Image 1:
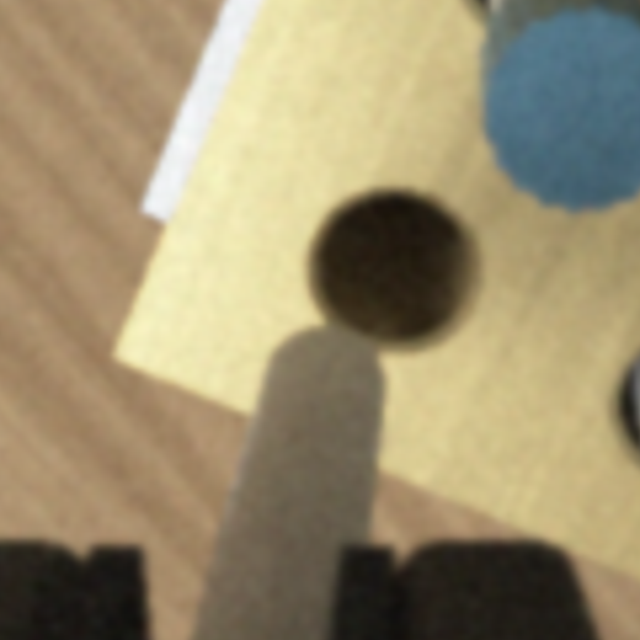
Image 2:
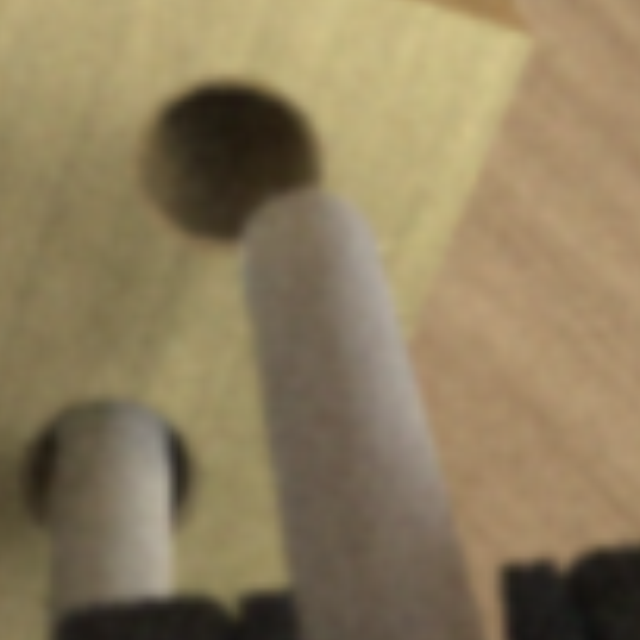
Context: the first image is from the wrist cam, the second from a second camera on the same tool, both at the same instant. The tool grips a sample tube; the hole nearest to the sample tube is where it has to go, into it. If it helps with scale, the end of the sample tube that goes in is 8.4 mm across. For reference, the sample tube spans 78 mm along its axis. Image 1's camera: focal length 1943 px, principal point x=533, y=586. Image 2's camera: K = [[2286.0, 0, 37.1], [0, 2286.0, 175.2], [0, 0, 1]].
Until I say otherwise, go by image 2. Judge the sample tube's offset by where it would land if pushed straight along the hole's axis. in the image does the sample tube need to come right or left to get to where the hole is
left

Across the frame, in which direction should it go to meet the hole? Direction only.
left

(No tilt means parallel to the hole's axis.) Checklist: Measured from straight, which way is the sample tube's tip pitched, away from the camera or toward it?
The tip is pitched 2° toward the camera.

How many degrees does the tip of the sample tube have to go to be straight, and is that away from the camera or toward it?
2°, away from the camera

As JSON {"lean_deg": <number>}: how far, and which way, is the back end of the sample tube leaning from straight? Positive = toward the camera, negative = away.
{"lean_deg": -2}

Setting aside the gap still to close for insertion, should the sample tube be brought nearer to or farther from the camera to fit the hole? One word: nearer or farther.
farther

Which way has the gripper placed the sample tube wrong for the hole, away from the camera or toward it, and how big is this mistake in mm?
Toward the camera, 1 mm.
